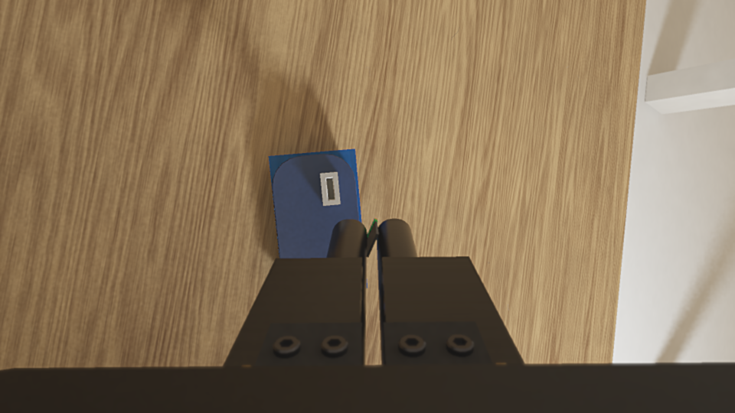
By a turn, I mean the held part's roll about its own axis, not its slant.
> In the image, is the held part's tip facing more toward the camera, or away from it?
Away
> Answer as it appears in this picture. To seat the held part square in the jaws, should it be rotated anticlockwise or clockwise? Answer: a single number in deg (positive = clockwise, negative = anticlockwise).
-24
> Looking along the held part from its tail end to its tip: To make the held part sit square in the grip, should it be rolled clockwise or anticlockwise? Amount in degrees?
Anticlockwise, 24°
